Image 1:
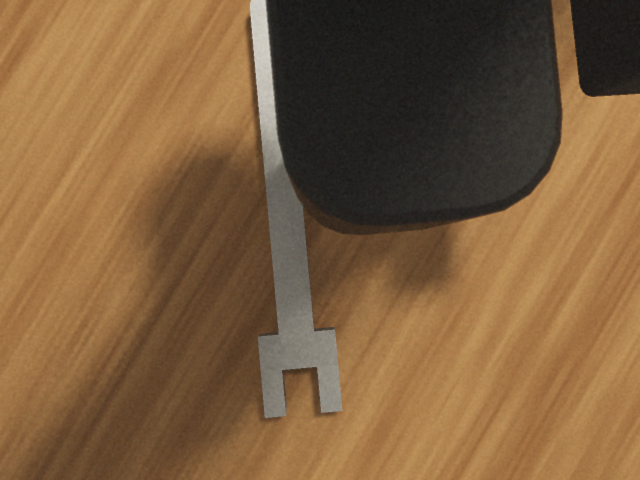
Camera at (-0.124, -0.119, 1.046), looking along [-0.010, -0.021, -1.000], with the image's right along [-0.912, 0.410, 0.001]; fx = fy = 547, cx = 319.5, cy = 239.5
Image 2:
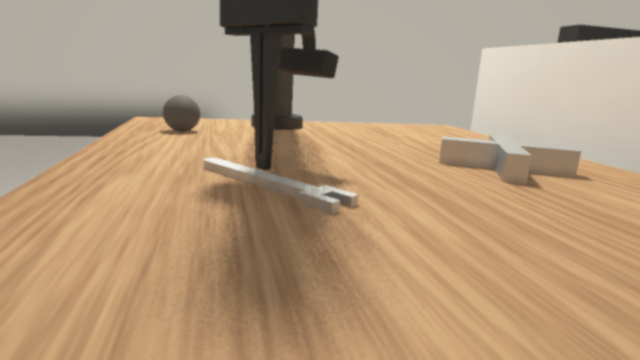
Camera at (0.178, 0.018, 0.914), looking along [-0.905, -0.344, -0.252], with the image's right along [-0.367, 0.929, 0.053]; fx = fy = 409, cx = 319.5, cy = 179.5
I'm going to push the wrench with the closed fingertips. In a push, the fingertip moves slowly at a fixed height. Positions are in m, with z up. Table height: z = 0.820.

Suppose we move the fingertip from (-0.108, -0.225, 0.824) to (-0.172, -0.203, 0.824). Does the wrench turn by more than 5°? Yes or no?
Yes
